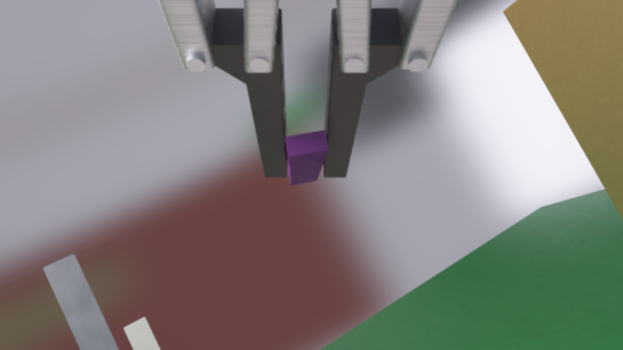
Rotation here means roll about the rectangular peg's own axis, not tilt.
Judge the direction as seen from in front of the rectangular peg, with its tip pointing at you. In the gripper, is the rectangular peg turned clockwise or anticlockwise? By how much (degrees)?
Clockwise, 10°
